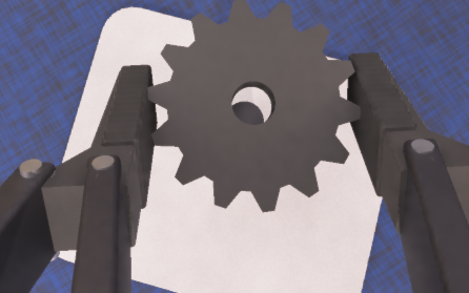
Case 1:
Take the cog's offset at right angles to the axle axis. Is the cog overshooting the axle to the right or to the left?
right
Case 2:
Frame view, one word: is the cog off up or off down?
up
